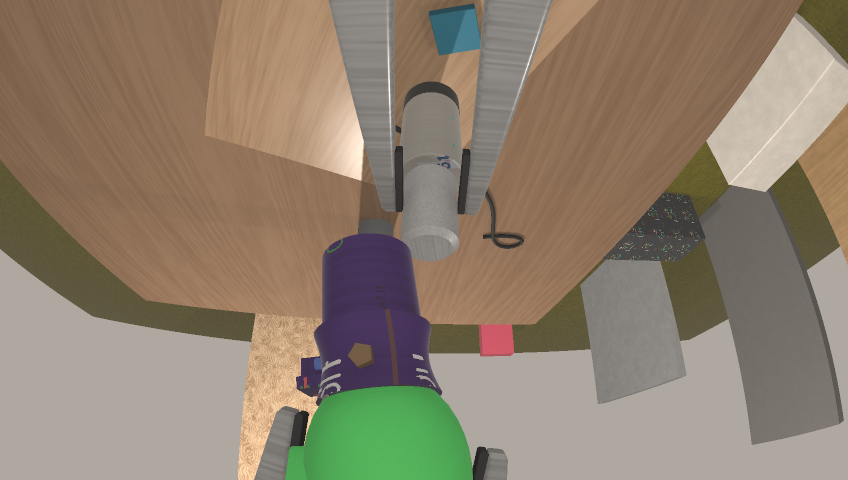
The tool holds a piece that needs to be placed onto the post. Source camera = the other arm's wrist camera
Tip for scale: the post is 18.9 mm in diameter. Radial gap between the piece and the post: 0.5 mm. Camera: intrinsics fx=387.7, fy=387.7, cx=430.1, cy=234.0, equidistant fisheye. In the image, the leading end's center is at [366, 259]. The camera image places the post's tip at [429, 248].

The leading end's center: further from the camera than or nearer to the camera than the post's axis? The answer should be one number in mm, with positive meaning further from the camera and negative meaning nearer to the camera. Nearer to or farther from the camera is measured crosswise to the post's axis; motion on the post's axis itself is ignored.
-5.8
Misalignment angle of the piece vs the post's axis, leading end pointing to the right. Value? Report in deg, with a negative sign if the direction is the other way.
-9
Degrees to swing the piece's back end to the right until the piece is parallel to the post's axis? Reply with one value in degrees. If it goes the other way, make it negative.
-9
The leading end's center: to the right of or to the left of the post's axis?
left
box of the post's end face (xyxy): [406, 234, 452, 261]
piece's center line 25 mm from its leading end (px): [373, 340]
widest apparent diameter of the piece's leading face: 89 px
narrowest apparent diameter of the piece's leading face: 49 px
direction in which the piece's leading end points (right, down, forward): [-0.15, -0.80, 0.58]
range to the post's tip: 12.3 cm
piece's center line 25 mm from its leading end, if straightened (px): [358, 340]
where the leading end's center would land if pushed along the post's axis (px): [370, 233]
